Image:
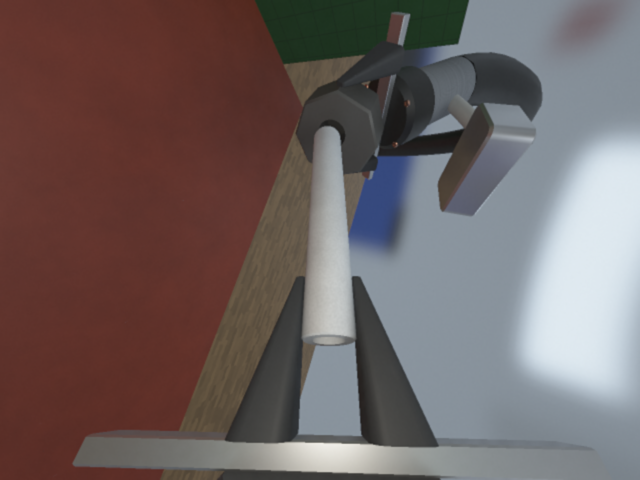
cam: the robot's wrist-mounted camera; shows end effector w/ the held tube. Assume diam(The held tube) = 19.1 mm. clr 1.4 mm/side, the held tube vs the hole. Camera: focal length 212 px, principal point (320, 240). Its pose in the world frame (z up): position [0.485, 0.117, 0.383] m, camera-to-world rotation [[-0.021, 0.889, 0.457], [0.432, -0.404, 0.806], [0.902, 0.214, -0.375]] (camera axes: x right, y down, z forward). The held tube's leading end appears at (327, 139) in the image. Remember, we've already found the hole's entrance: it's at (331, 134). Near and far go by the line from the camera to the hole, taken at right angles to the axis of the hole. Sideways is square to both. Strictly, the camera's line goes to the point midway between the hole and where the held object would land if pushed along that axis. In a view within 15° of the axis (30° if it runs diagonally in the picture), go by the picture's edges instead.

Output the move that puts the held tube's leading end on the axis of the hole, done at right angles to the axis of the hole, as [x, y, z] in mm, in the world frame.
[2.1, 0.9, -0.6]
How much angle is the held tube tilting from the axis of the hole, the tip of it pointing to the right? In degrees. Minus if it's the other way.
-15
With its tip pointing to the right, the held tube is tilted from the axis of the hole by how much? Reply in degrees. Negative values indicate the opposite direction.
-15
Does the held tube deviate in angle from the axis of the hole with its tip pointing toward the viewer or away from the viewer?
away
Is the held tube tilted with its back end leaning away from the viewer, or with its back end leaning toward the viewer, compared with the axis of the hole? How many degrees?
9° toward
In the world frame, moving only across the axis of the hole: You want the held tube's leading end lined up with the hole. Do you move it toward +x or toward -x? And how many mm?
2.1 mm +x
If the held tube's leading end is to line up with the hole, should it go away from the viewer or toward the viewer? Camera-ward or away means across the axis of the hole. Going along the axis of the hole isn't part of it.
away
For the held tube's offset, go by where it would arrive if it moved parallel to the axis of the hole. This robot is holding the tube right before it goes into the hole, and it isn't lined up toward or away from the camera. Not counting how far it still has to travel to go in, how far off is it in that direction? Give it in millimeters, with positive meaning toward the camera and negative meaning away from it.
+2.2 mm
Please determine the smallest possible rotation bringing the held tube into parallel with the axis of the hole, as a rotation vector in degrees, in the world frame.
[16, 7, -2]
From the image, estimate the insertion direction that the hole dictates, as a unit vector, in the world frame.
[-0.43, 0.90, -0.09]
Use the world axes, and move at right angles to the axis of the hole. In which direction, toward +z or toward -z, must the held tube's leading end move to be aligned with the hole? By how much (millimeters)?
0.6 mm -z
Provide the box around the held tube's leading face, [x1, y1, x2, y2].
[314, 126, 340, 151]
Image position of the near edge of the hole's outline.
(338, 122)
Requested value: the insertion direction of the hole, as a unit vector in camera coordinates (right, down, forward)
[0.32, -0.76, 0.56]
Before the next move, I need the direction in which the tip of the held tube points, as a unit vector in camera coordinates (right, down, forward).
[0.02, -0.80, 0.60]
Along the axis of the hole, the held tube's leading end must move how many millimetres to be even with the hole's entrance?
12.7 mm
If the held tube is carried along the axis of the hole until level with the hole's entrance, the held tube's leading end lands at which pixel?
(332, 131)
